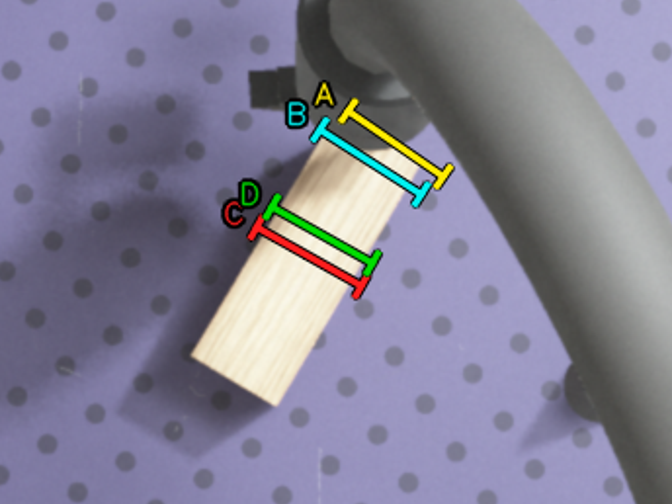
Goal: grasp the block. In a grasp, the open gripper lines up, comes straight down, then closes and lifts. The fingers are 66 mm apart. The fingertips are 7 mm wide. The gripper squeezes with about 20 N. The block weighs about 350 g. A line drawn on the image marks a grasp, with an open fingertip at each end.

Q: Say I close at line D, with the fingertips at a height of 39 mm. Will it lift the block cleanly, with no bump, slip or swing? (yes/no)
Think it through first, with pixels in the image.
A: Open fingertips: (272, 206) and (372, 263)
Way in: clear.
The fingers overlap it by 29 mm from their tips.
Width at the pads: 54 mm
Once gripped, the pads press on it head-on.
Weight: about 350 g
Center of mass: (306, 263), 19 mm horizontally from the middle of where it's gripped
The pads can hold that.
Answer: yes
